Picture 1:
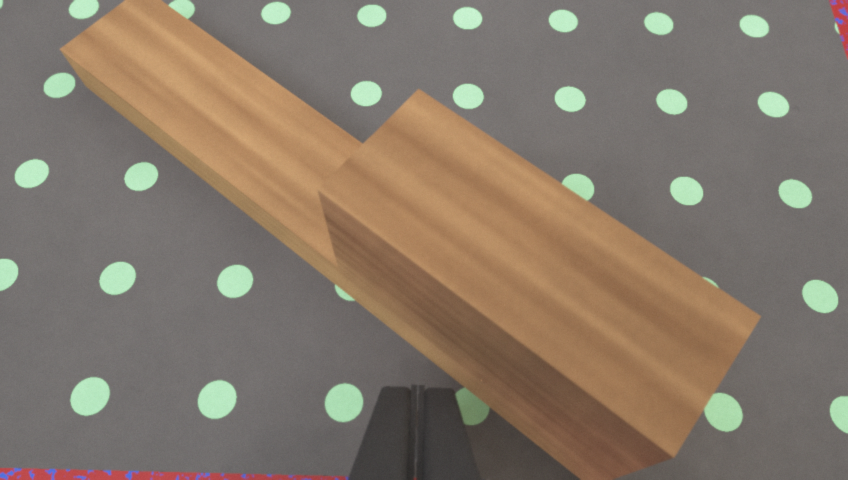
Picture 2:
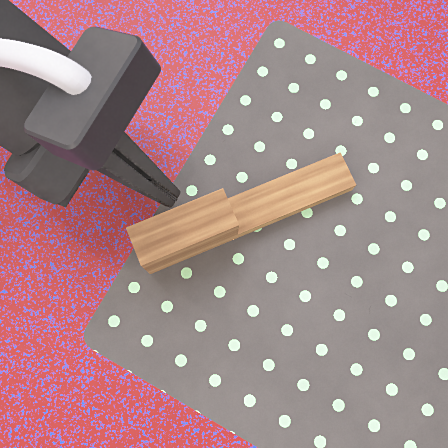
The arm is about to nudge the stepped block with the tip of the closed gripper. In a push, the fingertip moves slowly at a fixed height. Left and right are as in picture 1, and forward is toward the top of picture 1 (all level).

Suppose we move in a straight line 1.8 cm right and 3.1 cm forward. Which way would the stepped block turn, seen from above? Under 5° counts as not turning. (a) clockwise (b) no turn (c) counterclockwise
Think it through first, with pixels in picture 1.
The push goes from (417, 406) to (504, 260).
In picture 1, it goes mostly up.
The center of mass is at (416, 242).
The push's line passes right of the center of mass.
Pushing up, right of the center of mass, turns it counterclockwise.
Answer: c

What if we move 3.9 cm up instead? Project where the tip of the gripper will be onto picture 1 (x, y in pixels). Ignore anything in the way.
(418, 354)

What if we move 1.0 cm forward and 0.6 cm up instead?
(417, 345)

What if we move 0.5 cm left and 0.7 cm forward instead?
(394, 372)
